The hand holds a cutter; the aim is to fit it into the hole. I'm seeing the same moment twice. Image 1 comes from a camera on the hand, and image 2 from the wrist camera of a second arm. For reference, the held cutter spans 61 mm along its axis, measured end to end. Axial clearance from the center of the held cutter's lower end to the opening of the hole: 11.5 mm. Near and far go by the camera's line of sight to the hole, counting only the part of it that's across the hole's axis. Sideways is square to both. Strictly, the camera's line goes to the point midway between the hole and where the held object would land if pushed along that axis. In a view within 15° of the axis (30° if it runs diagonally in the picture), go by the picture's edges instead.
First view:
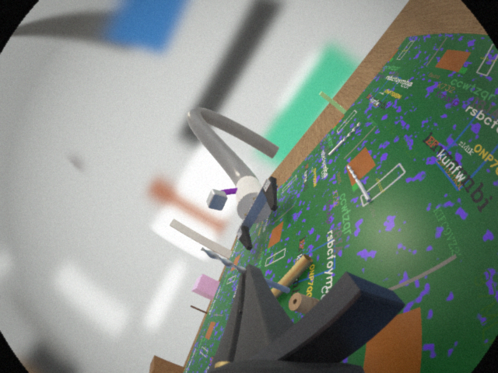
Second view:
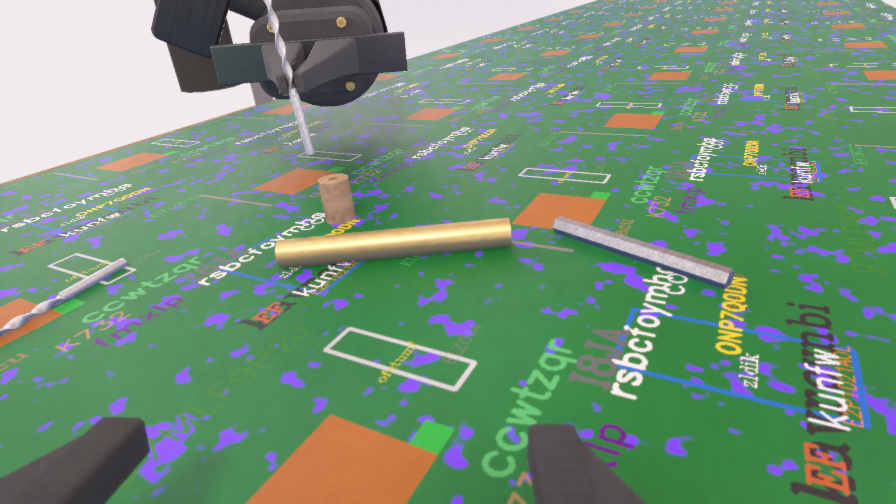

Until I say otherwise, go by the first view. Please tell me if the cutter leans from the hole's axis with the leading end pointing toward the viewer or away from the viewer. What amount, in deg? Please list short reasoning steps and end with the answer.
If it were straight, the cutter would be seen about 57° from end-on
It's seen about 51° from end-on
Its tail end leans 57 - 51 = 6° toward the viewer, so its leading end points away from the viewer
So: 6 deg away

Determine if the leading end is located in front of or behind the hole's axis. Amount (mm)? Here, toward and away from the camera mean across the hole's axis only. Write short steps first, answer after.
The first view: leading end at (288,290), hole at (294,301)
The second view: leading end at (310,154), hole at (332,178)
Let g be the gap along the axis, d the offset away from the first view's camera, and s the offset downward in the first view
s ≈ -5.5 mm
In the first view it looks 6.4 mm out along the axis: 0.81 g + 0.59 d + 0.02 s = 6.4
In the second view it looks 11.6 mm out along the axis: 0.95 g - 0.27 d + 0.14 s = 11.6
Solving: g = 11.6 mm, d = -4.9 mm
So: 4.9 mm in front
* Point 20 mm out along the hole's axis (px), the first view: (270,293)
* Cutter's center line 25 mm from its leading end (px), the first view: (257,277)
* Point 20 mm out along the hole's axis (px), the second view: (323,133)
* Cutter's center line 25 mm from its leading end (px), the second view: (294,94)
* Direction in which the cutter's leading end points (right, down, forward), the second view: [0.17, 0.90, 0.40]
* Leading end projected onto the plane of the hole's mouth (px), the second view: (316,180)
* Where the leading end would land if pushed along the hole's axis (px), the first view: (301,295)
